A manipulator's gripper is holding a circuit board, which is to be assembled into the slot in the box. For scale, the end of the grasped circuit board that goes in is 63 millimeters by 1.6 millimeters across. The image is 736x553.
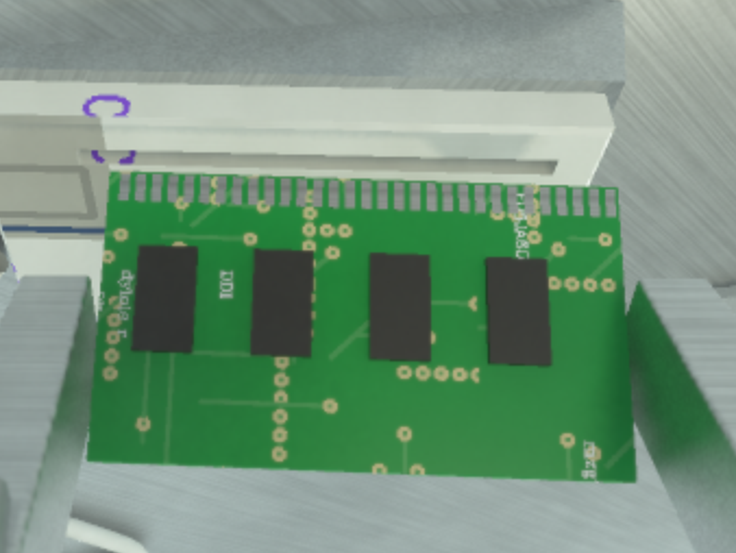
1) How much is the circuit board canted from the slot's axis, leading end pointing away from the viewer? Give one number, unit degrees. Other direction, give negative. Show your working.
If it were straight, the circuit board would be seen about 47° from end-on
It's seen about 67° from end-on
Its rear end leans 67 - 47 = 20° away from the viewer, so its leading end points toward the viewer
=> -20

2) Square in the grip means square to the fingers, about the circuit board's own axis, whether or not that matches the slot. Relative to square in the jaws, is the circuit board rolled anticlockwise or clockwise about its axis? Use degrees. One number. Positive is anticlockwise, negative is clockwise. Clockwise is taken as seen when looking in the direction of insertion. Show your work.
Across its leading end, its midline runs from [119, 172] to [606, 188]
Square in the fingers, that would run from [119, 172] to [606, 188]
So it's rolled about 0°
=> 0

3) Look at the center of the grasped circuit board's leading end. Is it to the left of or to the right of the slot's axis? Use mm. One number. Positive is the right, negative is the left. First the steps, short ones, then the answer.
Leading end at [361, 180], slot at [315, 162]
Gap along the axis ≈ 7.4 mm
Pushed straight in, it lands at [359, 138]
Its miss has a component of 45.0 px to the right
Scale that way ≈ 7.62 px/mm
Offset = 45.0 / 7.62 = 5.9 mm
=> 5.9

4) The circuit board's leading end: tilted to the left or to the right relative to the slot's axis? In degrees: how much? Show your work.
Leading end at [361, 180]
30 mm back along its center line: [359, 419]
If it were straight, that would be at [373, 388]
The difference has a component of 13.0 px to the left
At about 9.06 px/mm, that's 13.0 / 9.06 = 1.4 mm
Its rear end leans asin(1.4 / 30) = 3° that way, so its leading end points to the right
=> right, 3°

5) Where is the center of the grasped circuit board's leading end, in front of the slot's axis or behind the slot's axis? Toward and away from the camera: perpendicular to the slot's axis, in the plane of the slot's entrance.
in front
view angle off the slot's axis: 45°
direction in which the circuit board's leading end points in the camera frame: [0.04, -0.97, 0.24]
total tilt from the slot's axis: 21°
